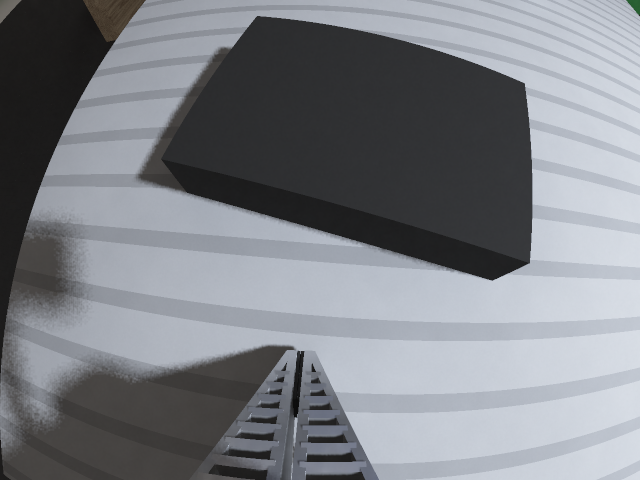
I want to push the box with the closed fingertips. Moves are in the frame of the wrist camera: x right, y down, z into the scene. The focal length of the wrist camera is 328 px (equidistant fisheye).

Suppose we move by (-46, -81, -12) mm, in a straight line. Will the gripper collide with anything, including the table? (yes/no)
no

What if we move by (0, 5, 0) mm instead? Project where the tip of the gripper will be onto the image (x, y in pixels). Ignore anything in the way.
(301, 372)
